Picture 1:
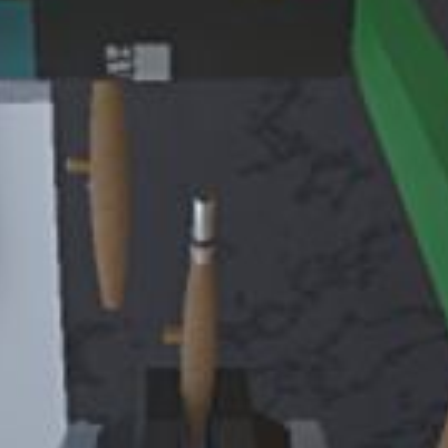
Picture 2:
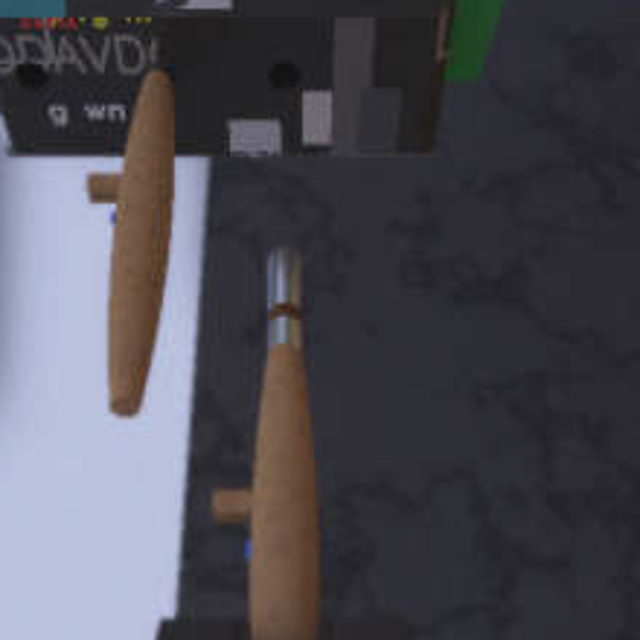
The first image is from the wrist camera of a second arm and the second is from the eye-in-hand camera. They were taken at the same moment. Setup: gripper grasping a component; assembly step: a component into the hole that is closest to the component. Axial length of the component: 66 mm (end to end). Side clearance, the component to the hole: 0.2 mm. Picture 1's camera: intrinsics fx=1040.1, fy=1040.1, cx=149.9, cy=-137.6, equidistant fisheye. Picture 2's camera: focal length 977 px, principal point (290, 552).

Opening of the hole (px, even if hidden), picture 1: (208, 57)
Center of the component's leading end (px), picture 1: (203, 197)
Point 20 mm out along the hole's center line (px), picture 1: (205, 159)
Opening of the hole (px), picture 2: (284, 76)
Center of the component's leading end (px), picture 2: (284, 258)
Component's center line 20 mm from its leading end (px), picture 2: (284, 395)
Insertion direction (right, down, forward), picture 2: [0.00, -0.88, 0.48]
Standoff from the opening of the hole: 29.9 mm
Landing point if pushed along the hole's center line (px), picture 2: (285, 92)
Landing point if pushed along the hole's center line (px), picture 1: (208, 50)
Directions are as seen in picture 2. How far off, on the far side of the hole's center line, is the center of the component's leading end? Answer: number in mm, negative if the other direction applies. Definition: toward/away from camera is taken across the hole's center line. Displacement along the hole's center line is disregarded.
2.3
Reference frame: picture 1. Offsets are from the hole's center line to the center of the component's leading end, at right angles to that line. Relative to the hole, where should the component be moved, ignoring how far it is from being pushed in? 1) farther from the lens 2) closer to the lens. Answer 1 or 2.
2
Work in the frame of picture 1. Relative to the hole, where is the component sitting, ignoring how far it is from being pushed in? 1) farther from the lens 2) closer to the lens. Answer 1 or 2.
1
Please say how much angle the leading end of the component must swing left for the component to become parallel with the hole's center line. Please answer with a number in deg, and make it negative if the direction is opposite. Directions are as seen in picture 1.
0
